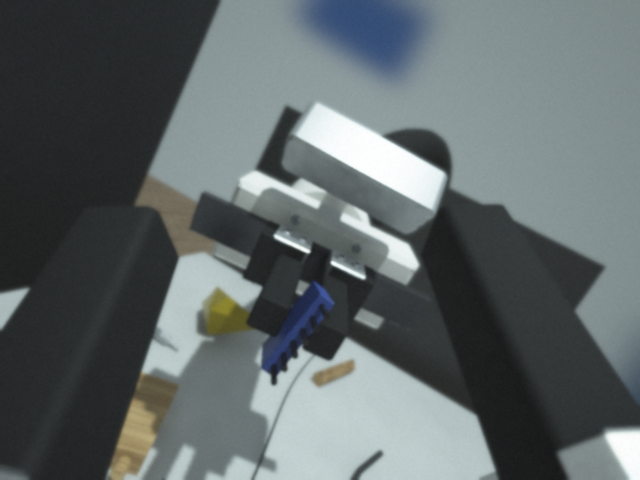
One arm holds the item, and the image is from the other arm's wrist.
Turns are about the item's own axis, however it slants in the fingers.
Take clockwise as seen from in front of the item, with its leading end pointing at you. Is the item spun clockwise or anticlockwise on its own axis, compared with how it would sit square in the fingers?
clockwise
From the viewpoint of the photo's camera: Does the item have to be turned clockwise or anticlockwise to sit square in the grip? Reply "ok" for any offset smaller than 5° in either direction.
anticlockwise
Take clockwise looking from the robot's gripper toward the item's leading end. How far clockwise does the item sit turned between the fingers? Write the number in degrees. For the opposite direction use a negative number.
-13
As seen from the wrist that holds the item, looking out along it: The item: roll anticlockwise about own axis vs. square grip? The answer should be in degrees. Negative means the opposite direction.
13
